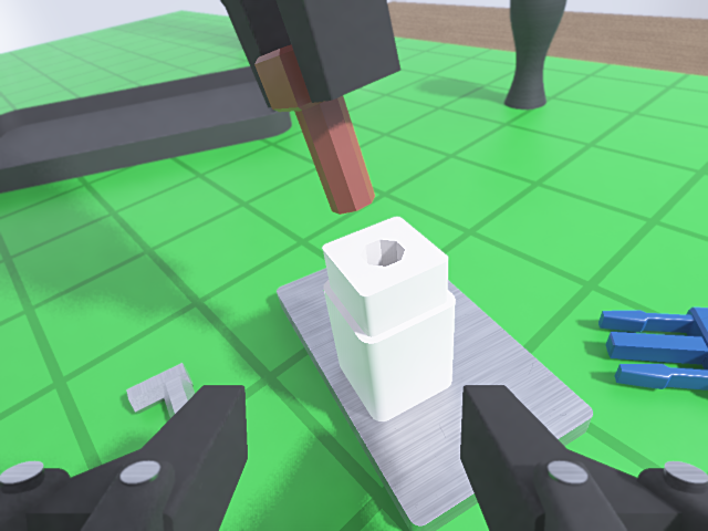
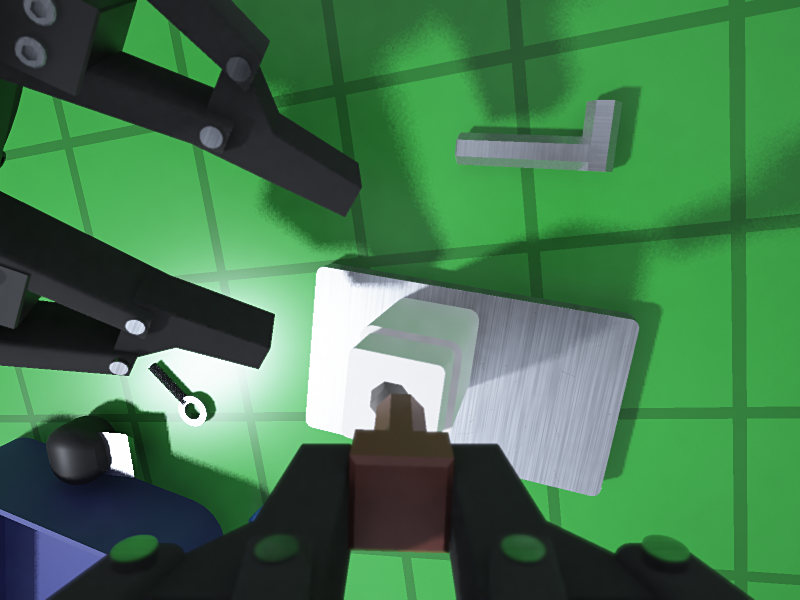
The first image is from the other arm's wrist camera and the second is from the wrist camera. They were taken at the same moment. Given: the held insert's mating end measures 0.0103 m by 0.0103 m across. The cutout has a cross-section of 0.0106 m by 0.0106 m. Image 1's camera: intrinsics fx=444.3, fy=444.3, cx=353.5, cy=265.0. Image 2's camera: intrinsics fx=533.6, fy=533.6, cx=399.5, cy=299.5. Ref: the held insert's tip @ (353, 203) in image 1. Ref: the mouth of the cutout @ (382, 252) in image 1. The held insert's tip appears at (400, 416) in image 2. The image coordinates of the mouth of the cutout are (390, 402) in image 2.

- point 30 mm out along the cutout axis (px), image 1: (372, 140)
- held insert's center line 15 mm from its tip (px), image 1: (332, 144)
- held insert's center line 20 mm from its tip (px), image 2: (400, 458)
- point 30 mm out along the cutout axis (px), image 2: (347, 465)
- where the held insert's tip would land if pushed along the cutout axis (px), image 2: (414, 393)
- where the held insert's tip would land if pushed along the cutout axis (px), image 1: (359, 247)
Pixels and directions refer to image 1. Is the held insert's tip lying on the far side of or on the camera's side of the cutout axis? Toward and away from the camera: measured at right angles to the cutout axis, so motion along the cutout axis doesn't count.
far side
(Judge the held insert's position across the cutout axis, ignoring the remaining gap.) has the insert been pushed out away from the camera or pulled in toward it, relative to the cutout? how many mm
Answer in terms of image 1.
pushed out away from the camera, 3.4 mm
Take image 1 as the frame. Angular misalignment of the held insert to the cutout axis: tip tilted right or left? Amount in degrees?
11 degrees right
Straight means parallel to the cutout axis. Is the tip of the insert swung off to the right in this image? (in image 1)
Yes.
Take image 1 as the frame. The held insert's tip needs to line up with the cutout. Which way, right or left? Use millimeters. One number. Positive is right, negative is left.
5.9
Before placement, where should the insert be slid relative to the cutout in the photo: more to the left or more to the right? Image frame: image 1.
It should be slid more to the right.
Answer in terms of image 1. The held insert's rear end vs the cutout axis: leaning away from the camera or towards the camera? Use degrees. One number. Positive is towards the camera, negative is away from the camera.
-11
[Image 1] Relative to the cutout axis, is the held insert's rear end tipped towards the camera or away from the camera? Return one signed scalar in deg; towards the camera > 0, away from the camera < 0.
-11
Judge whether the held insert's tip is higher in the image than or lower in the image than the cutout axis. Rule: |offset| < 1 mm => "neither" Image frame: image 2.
higher
